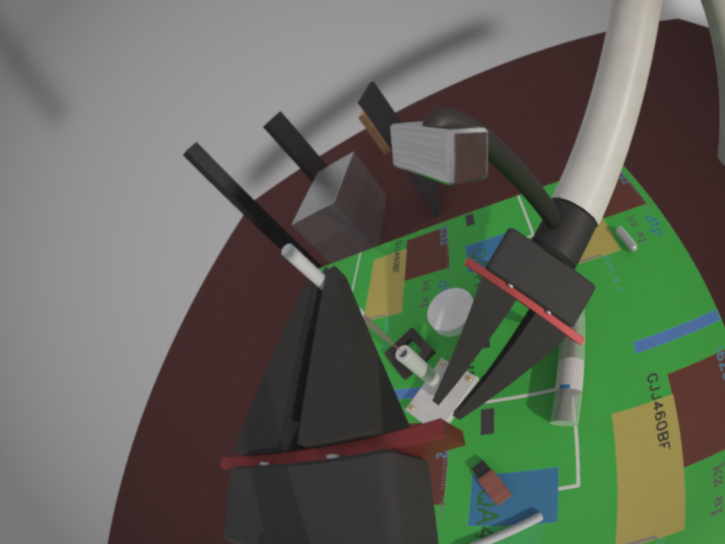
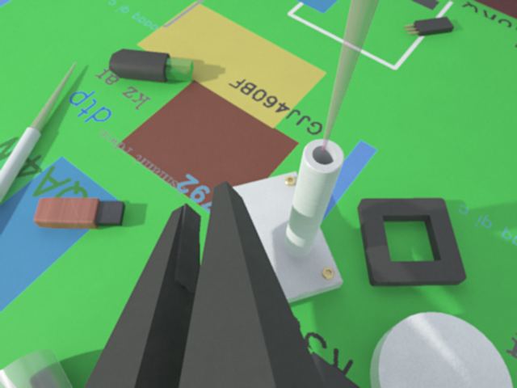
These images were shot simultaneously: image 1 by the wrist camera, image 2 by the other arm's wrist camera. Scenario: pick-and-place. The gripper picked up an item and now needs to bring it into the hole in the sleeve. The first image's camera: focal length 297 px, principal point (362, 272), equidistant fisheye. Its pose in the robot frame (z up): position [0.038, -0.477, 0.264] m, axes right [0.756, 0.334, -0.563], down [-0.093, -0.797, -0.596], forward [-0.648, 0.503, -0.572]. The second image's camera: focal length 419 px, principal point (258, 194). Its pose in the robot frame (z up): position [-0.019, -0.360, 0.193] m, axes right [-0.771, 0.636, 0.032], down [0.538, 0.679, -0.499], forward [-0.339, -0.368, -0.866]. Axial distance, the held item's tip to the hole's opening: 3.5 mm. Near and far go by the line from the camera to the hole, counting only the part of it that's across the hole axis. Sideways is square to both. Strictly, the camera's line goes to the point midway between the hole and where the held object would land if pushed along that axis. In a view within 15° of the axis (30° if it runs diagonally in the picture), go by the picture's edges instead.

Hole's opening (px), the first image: (402, 352)
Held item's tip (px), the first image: (401, 351)
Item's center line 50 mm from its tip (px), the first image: (364, 319)
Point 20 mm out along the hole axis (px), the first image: (389, 341)
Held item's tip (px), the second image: (323, 149)
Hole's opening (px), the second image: (323, 155)
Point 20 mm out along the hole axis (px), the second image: (335, 114)
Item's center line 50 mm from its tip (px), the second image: (362, 10)
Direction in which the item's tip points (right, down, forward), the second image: [-0.03, 0.50, 0.86]
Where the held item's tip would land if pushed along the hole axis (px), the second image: (321, 155)
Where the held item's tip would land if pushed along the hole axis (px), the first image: (403, 353)

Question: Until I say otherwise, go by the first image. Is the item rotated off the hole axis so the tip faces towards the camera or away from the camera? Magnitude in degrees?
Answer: 0°

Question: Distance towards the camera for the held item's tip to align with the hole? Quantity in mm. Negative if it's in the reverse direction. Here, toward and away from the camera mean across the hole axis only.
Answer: -0.8

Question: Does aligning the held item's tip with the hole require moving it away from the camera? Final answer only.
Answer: Yes

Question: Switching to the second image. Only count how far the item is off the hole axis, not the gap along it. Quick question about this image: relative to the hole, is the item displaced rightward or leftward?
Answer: It's displaced leftward.

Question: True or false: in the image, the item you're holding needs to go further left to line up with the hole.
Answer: False
